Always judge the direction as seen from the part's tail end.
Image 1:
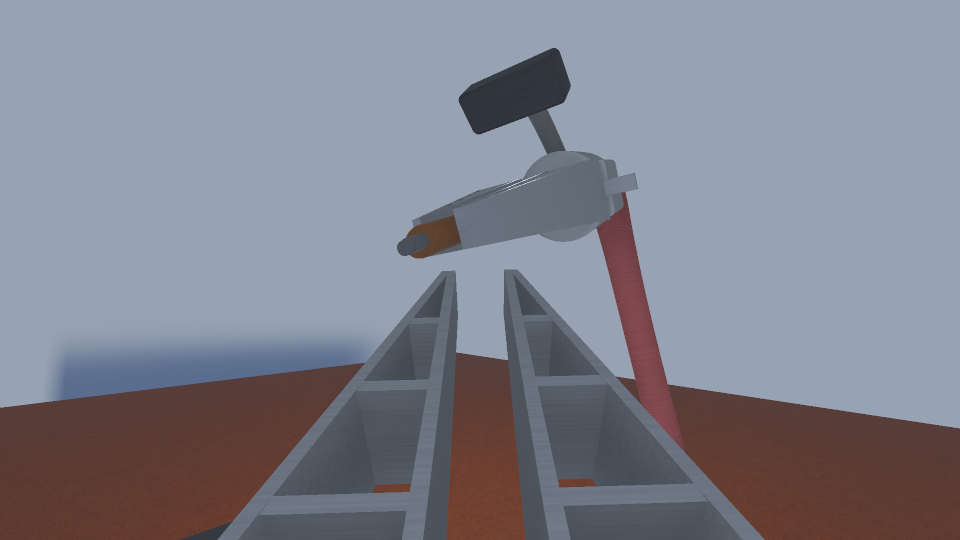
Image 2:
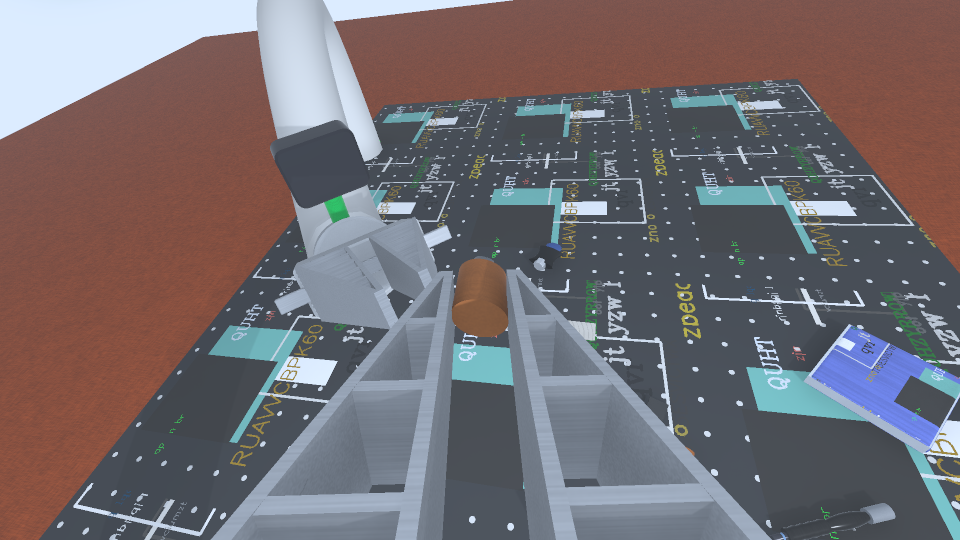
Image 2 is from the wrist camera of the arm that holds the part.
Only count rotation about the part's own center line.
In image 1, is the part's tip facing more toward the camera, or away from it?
toward
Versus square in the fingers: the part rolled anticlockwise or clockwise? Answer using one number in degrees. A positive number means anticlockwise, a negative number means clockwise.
-18
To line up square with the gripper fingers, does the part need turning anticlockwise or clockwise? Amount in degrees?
18° anticlockwise
